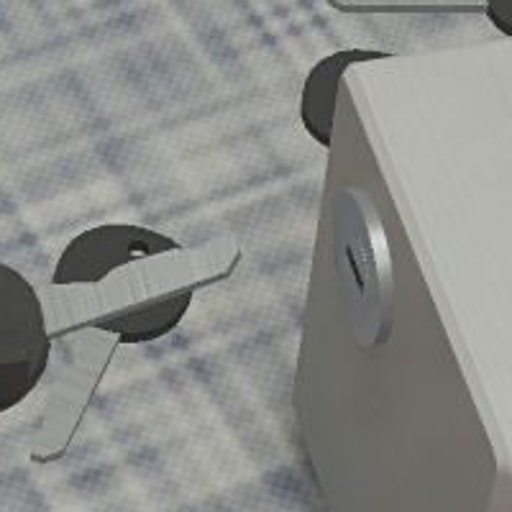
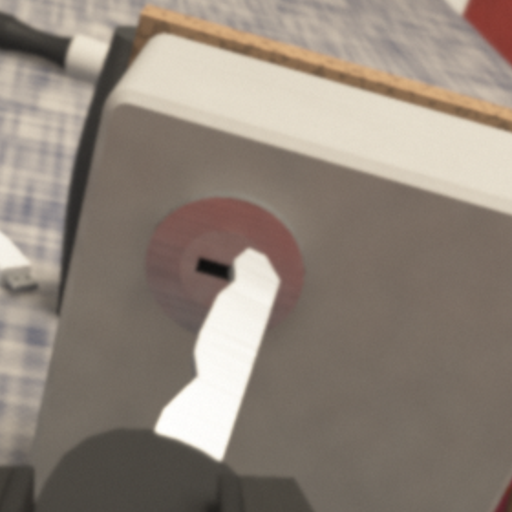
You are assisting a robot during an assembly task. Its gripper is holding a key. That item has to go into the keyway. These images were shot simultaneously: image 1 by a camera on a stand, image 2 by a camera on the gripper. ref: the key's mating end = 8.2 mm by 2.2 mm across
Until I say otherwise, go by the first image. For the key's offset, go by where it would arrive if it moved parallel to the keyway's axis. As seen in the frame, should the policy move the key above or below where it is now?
Below
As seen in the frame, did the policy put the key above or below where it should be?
Above
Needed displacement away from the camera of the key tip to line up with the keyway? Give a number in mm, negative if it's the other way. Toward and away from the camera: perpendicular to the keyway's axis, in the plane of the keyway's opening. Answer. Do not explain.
13.4
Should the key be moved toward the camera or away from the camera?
away from the camera
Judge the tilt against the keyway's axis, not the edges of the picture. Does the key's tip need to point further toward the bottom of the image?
Yes
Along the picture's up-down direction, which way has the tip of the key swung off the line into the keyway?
Upward
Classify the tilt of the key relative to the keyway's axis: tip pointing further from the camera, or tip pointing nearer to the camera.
Nearer
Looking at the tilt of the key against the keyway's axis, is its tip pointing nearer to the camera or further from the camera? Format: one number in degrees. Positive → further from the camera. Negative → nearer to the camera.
-18
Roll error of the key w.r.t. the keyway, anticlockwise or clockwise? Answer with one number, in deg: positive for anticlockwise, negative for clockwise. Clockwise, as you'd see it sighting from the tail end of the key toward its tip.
-10
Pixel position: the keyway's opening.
[354, 268]
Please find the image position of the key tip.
[238, 246]
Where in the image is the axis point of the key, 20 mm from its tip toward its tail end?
[118, 288]
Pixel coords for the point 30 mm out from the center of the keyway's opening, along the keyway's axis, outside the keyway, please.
[175, 299]
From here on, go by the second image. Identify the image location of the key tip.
[254, 257]
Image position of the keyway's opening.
[223, 271]
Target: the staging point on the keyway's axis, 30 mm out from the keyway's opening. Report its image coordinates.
[196, 370]
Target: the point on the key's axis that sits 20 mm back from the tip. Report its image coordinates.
[214, 367]
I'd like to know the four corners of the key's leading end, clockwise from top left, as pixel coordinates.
[248, 248], [265, 256], [259, 265], [242, 258]
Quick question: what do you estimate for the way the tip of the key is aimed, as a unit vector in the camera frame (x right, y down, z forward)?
[0.30, -0.74, 0.61]
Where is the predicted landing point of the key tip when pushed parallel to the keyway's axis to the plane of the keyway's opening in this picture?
[267, 195]
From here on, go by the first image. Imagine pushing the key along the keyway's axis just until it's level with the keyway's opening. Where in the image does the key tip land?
[370, 223]
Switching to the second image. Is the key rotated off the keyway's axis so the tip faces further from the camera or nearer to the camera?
Nearer
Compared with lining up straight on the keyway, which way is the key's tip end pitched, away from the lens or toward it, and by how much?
Toward the lens, 20°
